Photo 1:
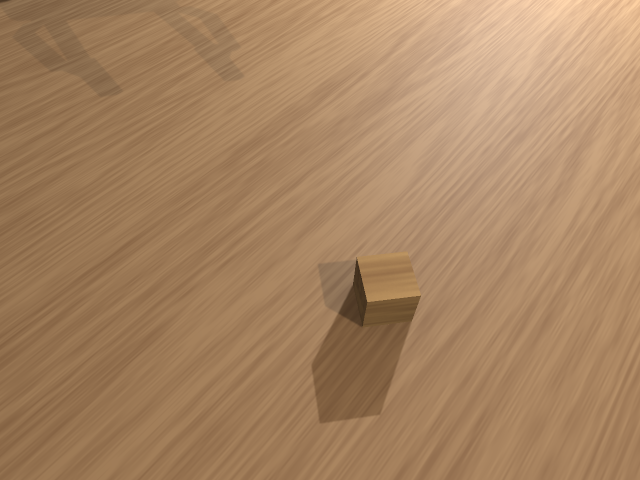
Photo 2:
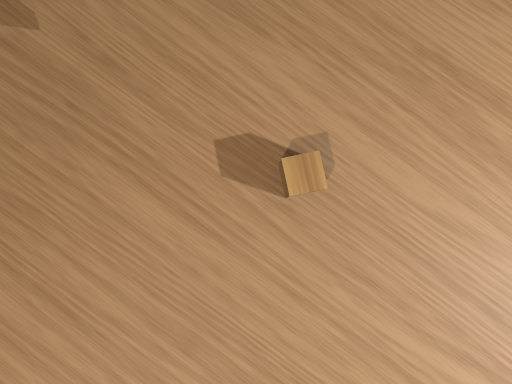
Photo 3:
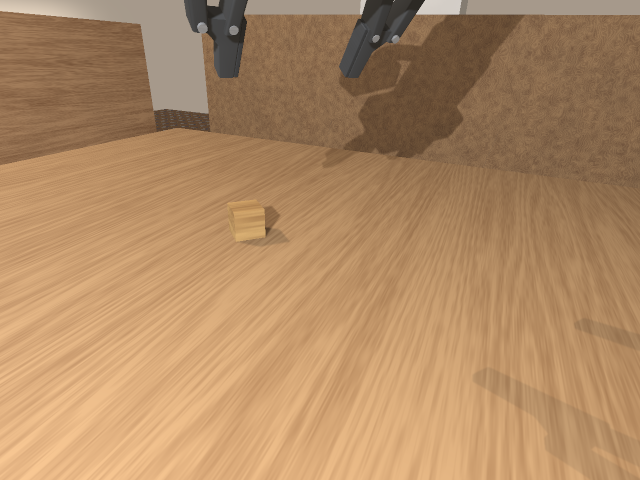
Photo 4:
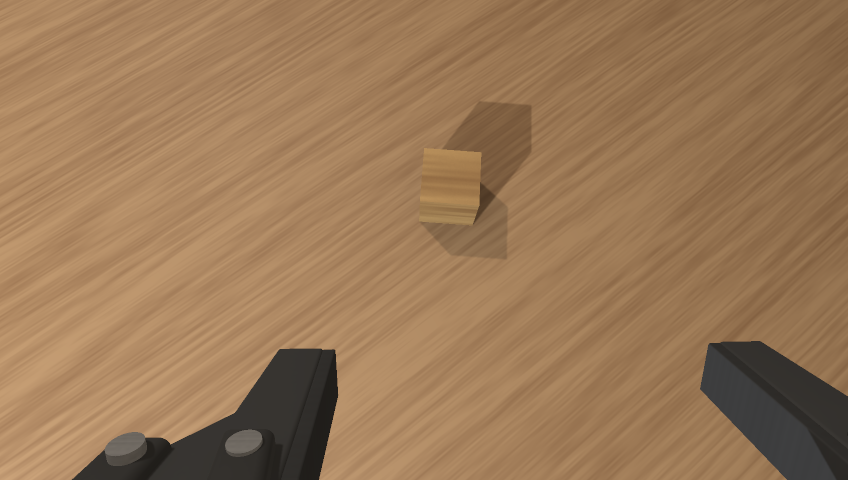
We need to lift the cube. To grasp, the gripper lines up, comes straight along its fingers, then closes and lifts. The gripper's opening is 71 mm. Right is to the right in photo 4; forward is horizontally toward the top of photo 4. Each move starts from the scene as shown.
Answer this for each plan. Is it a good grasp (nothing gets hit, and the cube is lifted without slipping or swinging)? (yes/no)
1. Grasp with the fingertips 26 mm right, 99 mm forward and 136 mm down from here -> no
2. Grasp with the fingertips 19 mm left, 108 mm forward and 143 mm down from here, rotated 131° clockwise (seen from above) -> no
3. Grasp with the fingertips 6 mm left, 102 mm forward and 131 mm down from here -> yes
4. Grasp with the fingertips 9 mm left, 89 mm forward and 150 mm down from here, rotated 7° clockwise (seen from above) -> no
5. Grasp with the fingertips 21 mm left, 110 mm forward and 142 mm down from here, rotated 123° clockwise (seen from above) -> no
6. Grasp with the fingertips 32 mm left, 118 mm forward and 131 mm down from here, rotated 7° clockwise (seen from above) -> no
